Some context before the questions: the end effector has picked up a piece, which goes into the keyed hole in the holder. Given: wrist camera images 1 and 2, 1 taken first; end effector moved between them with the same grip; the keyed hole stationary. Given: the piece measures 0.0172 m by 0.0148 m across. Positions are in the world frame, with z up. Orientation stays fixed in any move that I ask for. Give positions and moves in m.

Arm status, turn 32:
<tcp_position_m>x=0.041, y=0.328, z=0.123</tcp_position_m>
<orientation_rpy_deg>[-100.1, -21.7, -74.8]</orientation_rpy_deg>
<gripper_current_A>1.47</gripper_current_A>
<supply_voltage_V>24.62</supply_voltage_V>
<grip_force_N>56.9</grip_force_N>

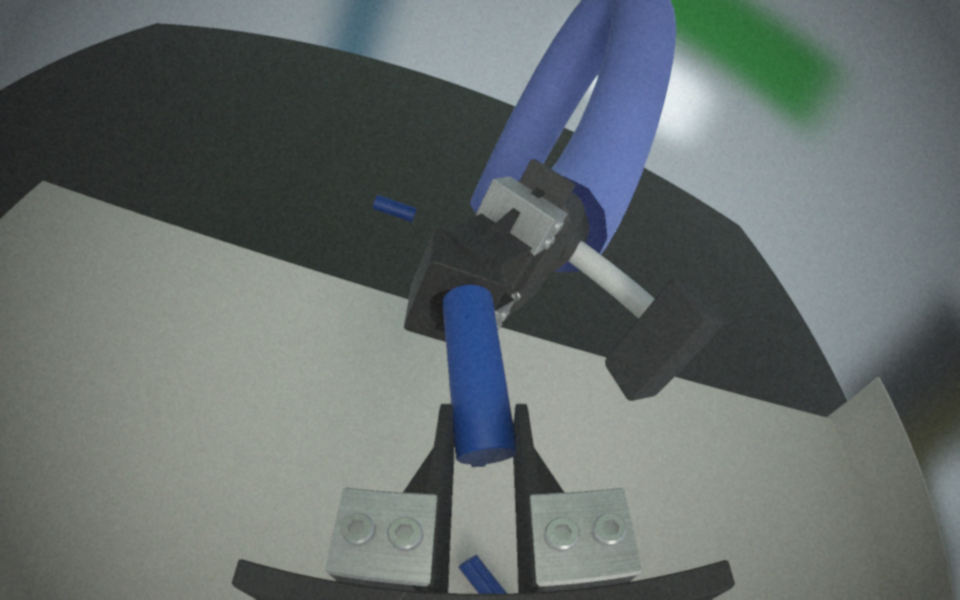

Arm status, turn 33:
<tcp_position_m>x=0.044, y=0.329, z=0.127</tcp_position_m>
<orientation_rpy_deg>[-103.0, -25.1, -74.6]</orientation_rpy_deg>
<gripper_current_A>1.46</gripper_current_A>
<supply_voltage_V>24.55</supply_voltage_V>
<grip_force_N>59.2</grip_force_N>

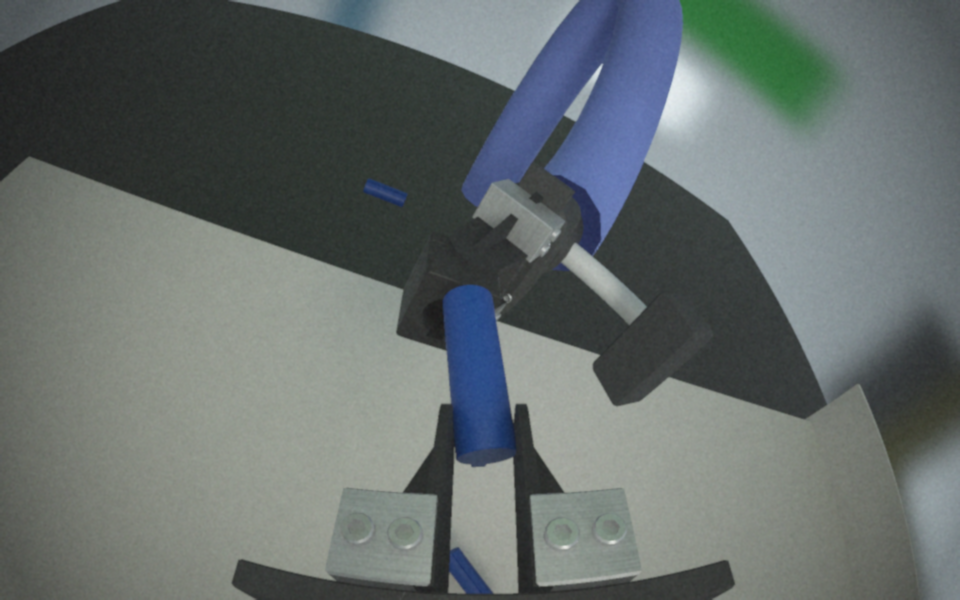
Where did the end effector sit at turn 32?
x=0.041, y=0.328, z=0.123

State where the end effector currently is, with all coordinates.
x=0.044, y=0.329, z=0.127

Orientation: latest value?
[-103.0, -25.1, -74.6]
